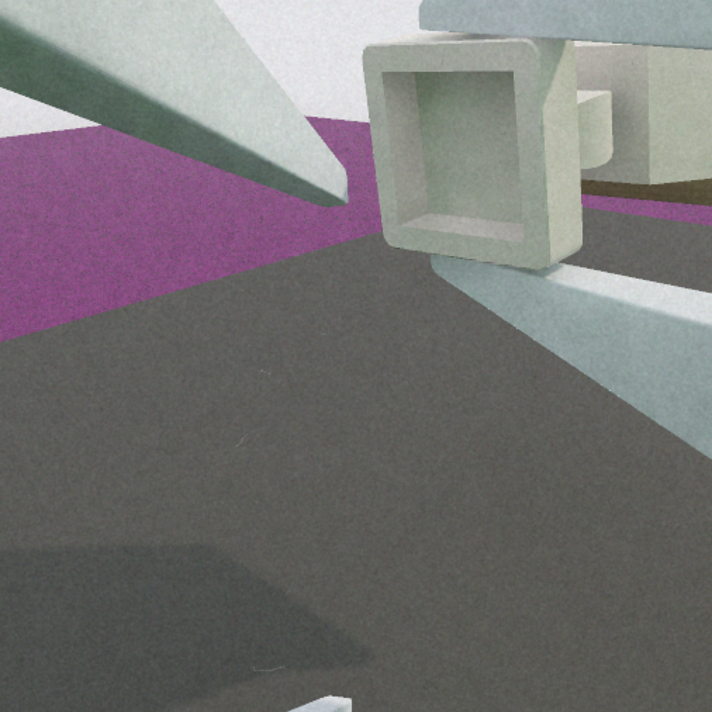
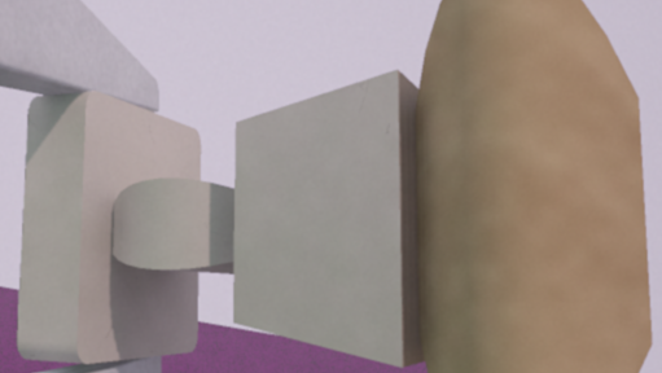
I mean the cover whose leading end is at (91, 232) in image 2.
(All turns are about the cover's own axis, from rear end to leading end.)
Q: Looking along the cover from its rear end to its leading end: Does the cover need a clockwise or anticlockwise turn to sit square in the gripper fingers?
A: anticlockwise

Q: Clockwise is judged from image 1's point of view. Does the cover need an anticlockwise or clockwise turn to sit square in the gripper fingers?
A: clockwise

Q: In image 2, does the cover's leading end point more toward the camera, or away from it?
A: away

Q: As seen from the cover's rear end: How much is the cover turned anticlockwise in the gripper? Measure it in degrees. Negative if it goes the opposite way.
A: -4
